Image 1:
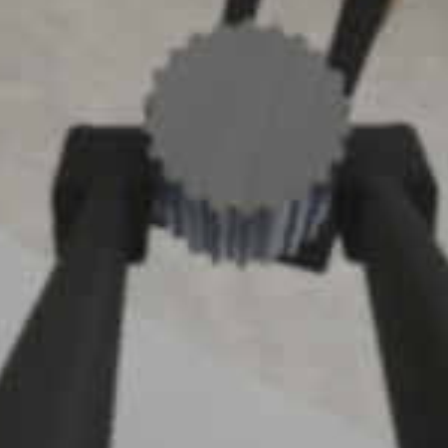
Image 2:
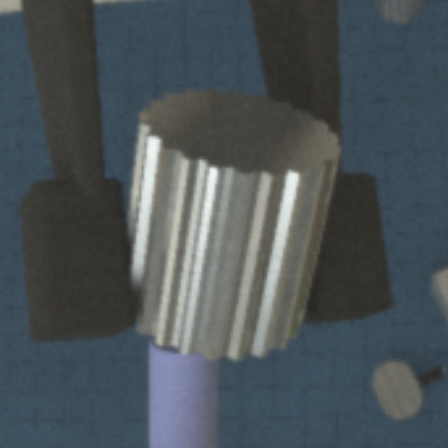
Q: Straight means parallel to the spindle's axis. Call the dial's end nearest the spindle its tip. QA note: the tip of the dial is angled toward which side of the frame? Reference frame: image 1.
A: Right
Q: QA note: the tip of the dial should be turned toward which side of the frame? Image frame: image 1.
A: Left
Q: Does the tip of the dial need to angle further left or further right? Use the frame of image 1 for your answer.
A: Further left
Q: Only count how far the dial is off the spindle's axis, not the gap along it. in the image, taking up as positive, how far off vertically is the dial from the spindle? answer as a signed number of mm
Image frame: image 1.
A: +4 mm
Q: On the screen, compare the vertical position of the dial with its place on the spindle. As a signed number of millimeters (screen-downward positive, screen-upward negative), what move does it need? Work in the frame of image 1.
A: +4 mm
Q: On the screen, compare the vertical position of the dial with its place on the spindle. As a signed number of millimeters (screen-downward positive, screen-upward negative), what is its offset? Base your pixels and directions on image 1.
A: -4 mm
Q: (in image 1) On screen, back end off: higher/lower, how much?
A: Higher, 16°
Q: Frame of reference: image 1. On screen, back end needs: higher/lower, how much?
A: Lower, 16°
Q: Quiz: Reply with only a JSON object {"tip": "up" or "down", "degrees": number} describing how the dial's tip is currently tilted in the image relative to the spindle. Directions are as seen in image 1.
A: {"tip": "down", "degrees": 16}
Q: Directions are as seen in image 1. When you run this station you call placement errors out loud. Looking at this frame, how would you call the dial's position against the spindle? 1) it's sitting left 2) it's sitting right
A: 1
